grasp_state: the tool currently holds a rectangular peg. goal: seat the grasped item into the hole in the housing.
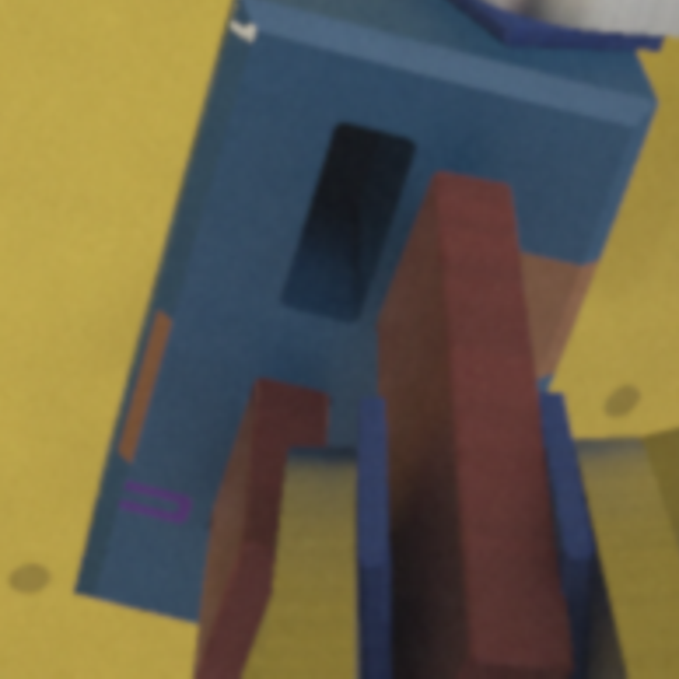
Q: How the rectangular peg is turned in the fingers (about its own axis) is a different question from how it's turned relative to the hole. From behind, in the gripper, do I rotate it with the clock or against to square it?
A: against
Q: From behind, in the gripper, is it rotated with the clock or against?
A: with
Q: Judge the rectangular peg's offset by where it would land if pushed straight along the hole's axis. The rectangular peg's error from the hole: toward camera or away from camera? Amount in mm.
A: Away from camera, 1.7 mm.
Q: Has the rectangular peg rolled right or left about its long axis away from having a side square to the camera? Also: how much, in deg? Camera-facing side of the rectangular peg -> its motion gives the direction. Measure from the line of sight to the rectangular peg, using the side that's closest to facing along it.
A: Right, 20 deg
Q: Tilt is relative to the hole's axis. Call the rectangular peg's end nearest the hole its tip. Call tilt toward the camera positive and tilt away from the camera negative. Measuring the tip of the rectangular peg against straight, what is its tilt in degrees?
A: +13°
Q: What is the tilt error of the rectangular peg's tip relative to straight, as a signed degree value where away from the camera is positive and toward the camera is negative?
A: -13°
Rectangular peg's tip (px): (441, 255)
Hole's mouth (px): (347, 225)
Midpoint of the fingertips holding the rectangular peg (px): (459, 502)
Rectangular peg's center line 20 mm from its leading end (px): (459, 483)
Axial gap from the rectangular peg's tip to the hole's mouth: 1.8 mm
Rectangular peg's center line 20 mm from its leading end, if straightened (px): (458, 423)
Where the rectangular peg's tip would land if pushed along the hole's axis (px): (440, 243)
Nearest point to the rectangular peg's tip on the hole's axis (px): (347, 237)
